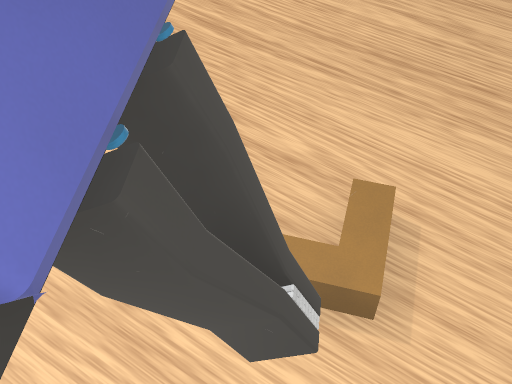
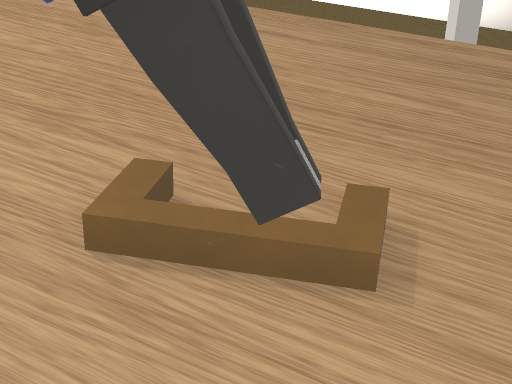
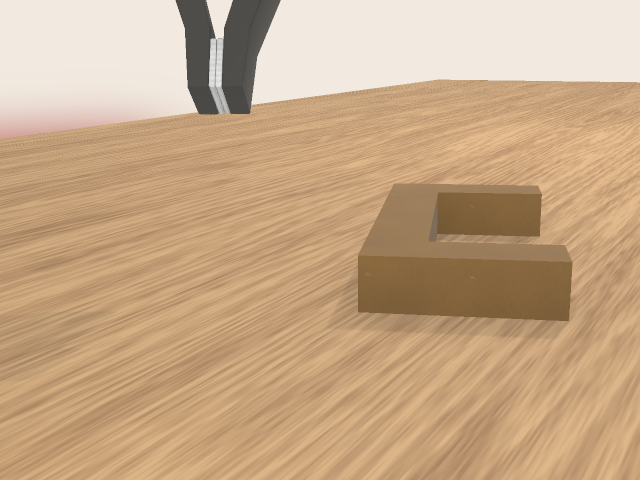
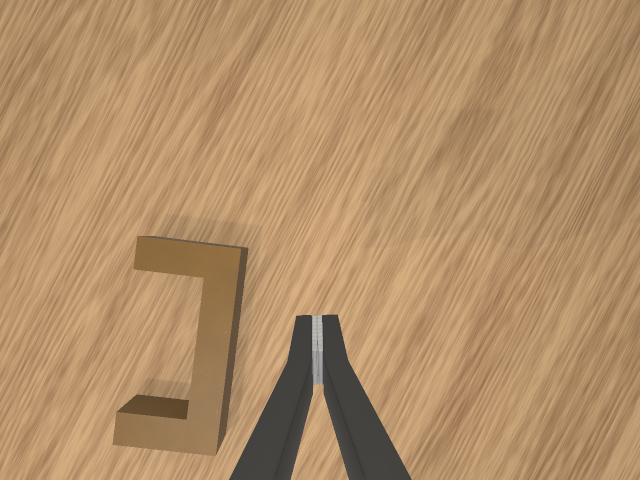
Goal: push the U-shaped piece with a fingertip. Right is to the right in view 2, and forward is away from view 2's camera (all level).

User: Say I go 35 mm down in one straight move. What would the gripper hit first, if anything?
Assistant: Nothing
